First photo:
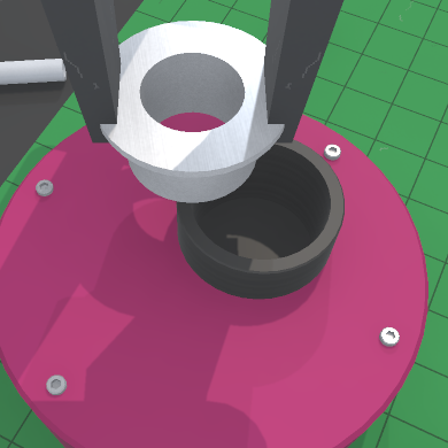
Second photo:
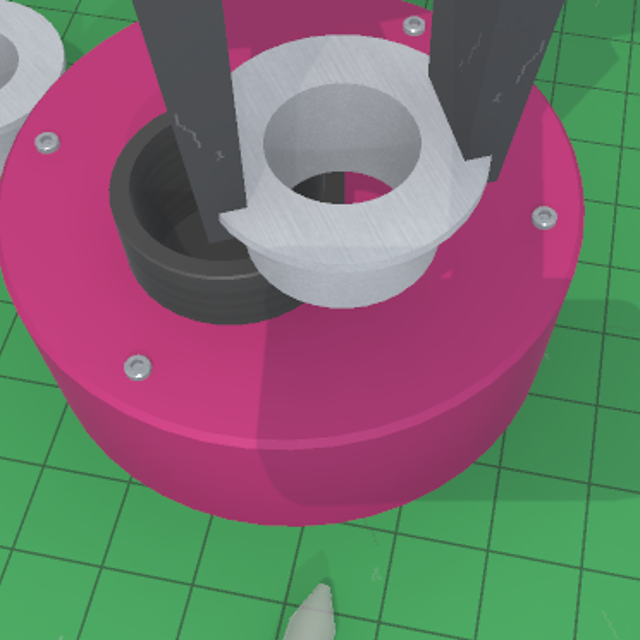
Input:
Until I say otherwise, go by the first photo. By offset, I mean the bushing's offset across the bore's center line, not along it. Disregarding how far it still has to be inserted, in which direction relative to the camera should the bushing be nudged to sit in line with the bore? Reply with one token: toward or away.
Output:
toward
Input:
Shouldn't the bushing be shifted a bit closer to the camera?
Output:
Yes
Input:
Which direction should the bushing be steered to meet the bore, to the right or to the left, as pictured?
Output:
It should be steered to the right.
